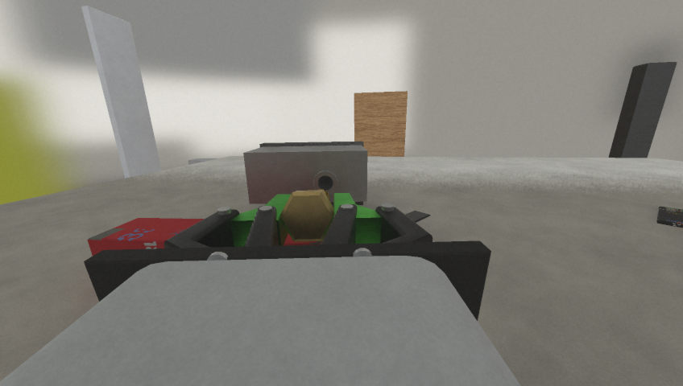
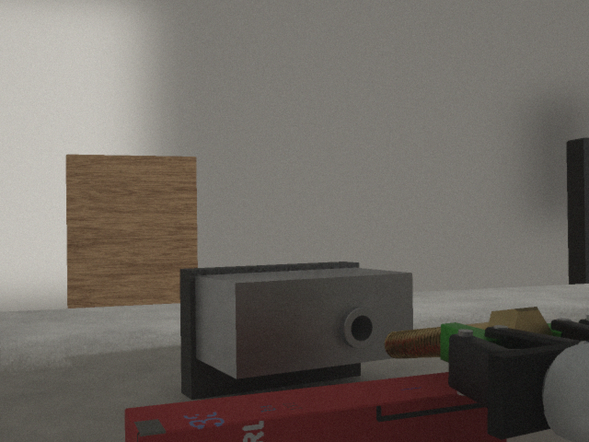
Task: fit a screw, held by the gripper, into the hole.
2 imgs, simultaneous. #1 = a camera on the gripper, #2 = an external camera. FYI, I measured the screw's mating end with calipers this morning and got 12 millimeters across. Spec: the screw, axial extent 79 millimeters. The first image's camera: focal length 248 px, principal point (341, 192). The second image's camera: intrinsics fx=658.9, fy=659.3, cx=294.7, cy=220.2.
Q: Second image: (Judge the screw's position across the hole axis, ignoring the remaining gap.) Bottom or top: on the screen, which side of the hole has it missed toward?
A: bottom

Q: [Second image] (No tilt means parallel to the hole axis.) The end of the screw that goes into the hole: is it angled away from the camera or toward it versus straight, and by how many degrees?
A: Away from the camera, 3°

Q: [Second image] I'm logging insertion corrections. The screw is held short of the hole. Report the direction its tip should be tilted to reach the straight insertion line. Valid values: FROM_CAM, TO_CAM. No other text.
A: TO_CAM

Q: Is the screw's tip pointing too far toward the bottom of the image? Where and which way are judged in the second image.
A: Yes
